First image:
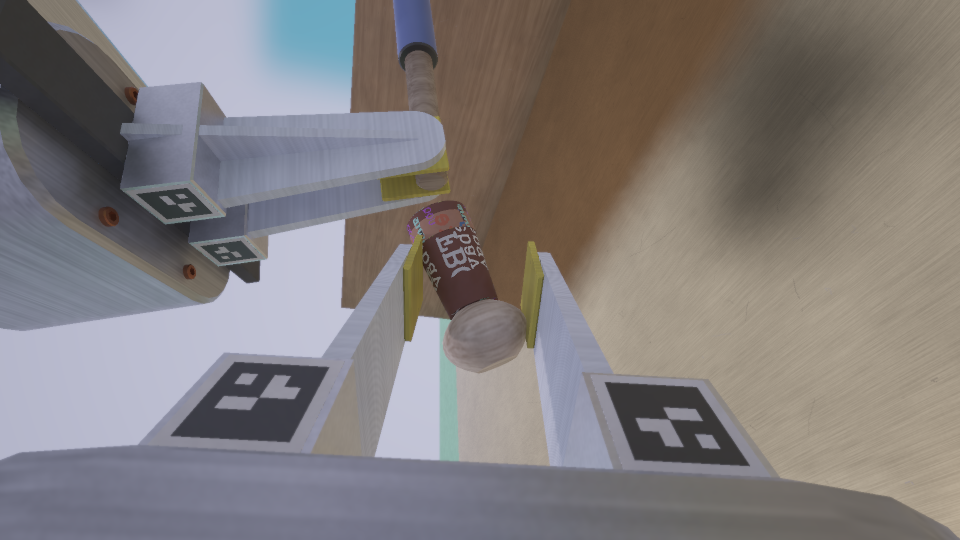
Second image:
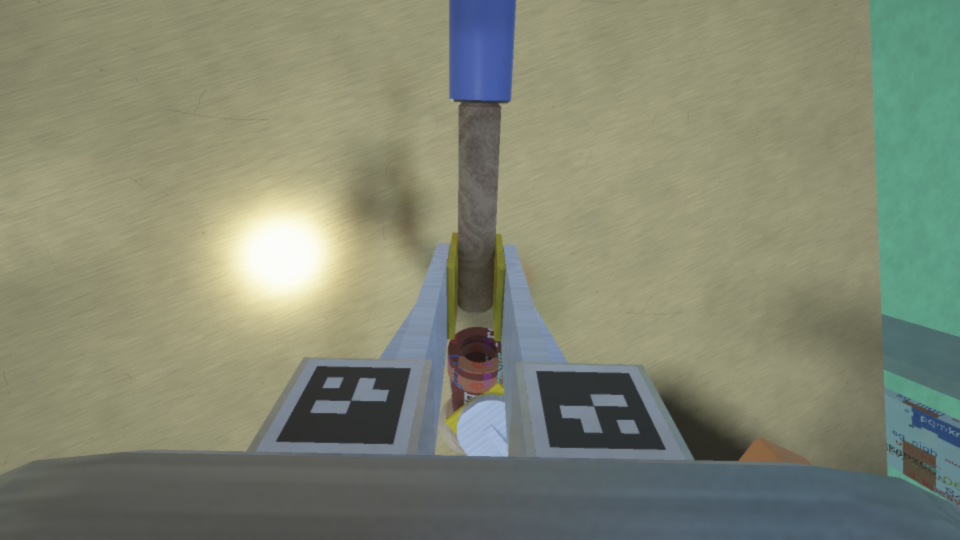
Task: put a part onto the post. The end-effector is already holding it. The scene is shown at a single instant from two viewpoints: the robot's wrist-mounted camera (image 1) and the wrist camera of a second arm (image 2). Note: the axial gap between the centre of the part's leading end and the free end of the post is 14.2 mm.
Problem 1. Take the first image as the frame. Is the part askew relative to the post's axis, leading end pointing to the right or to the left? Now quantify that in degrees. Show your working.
Leading end at (436, 218)
30 mm back along its center line: (473, 307)
If it were straight, that would be at (446, 313)
The difference has a component of 27.3 px to the right
At about 3.64 px/mm, that's 27.3 / 3.64 = 7.5 mm
Its back end leans asin(7.5 / 30) = 14° that way, so its leading end points to the left
So: left, 14°

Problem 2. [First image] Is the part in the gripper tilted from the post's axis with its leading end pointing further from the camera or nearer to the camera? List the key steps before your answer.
If it were straight, the part would be seen about 59° from end-on
It's seen about 62° from end-on
Its back end leans 62 - 59 = 3° further from the camera, so its leading end points nearer to the camera
So: nearer

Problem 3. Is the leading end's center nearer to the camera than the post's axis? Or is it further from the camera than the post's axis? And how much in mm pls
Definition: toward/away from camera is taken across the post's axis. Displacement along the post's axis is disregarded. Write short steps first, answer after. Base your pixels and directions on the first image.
The first image: leading end at (436, 218), post at (432, 182)
The second image: leading end at (478, 348), post at (475, 306)
Let g be the gap along the axis, d the offset away from the first image's camera, and s the offset to the right in the first image
s ≈ -0.1 mm
In the first image it looks 10.7 mm out along the axis: 0.81 g + 0.59 d = 10.7
In the second image it looks 1.4 mm across the axis (right is positive): -1.0 d = 1.4
Solving: g = 14.2 mm, d = -1.4 mm
So: nearer, 1.4 mm
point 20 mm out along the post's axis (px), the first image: (438, 237)
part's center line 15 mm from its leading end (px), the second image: (476, 379)
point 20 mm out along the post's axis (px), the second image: (473, 364)
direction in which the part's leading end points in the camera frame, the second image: [0.06, -0.79, -0.61]
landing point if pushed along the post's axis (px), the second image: (480, 307)
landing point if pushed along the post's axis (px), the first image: (431, 180)

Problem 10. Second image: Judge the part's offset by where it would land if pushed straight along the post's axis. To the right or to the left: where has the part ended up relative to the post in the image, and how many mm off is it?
To the right, 1.4 mm

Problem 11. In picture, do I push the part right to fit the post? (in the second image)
No
